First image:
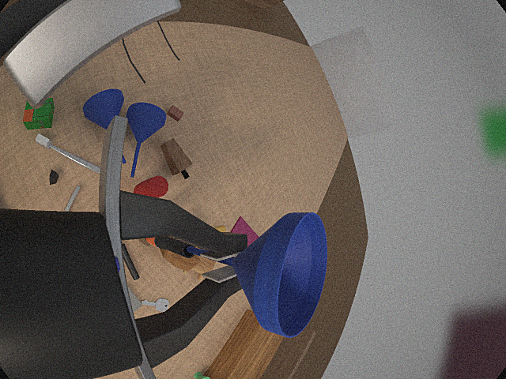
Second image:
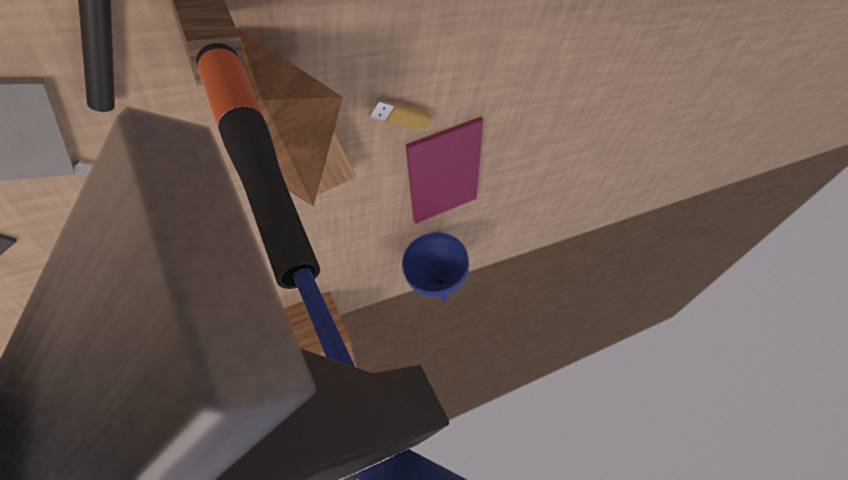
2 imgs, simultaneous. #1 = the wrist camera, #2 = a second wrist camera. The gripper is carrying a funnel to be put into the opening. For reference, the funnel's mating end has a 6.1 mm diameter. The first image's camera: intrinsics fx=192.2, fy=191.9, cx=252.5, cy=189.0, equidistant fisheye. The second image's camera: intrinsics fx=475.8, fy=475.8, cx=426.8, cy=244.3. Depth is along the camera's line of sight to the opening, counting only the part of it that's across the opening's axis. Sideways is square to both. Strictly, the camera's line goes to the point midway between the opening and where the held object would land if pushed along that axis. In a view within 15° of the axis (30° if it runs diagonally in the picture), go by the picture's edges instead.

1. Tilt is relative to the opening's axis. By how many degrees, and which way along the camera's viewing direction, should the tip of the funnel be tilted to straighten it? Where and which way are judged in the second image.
5° away from the camera
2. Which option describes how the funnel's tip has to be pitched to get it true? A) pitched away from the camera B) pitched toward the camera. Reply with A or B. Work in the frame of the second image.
A
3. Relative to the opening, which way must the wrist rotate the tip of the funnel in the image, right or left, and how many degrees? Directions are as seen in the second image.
Right, 2 degrees
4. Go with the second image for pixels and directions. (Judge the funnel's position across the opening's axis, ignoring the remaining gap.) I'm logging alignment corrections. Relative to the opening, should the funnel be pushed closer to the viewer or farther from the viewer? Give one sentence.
It should be pushed farther from the viewer.
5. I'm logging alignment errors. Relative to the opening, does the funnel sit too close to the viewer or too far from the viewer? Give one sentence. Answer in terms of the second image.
It sits too close to the viewer.
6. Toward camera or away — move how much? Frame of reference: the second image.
1 mm away from the camera.
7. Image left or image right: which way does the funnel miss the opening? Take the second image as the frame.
Image right
